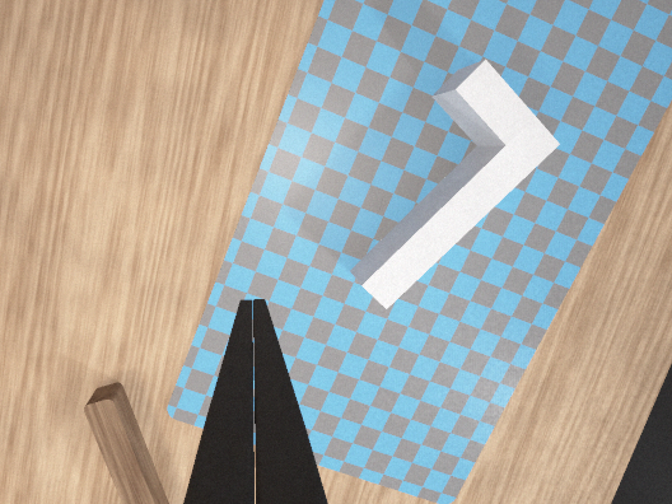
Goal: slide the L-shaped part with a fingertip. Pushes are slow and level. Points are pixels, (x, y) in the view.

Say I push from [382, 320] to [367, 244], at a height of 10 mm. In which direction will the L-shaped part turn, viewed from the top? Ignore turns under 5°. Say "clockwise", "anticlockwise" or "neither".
clockwise
